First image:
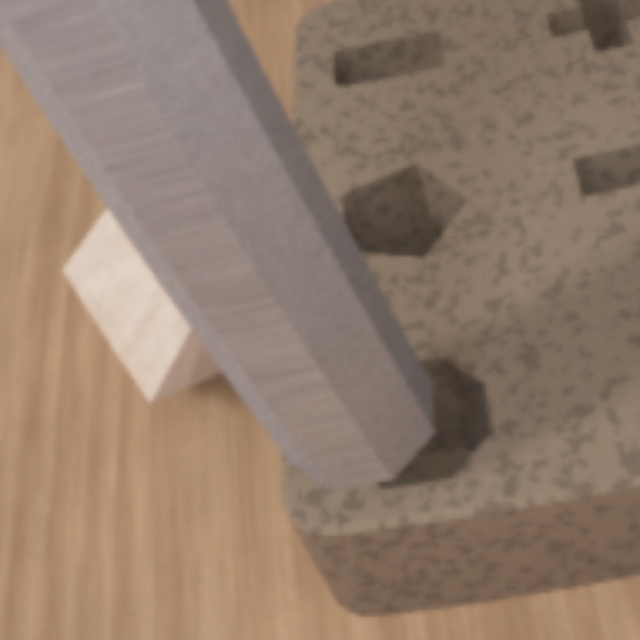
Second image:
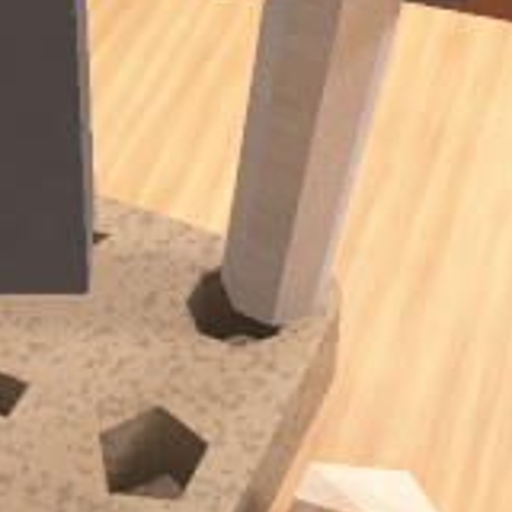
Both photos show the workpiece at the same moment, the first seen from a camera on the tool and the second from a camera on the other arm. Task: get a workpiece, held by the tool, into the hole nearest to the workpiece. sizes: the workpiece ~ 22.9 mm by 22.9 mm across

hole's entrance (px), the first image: (412,417)
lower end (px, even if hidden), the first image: (363,427)
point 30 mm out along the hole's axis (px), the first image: (372,300)
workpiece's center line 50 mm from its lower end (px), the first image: (227,212)
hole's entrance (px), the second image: (239,302)
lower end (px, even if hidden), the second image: (272,285)
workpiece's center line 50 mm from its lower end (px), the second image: (302,142)
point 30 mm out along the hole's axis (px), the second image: (238,216)
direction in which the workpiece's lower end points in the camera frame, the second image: [-0.06, 0.63, 0.78]
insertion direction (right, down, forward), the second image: [0.05, 0.68, 0.73]
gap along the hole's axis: 5 mm
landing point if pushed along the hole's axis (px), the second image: (272,299)
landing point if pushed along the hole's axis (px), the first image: (371,445)
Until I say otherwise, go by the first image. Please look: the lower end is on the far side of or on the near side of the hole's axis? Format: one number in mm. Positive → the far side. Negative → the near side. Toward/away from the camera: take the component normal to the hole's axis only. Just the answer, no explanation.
-2
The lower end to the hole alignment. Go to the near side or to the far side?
far side
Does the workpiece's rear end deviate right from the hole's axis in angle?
no
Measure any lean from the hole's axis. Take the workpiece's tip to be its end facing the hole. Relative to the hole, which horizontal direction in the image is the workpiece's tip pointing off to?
Right
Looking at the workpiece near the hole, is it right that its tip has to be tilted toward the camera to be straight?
No
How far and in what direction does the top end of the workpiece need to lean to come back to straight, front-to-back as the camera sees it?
3° toward the camera
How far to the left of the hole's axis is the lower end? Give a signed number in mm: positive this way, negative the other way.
8
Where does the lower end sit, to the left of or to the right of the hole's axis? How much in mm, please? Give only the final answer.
left, 8 mm
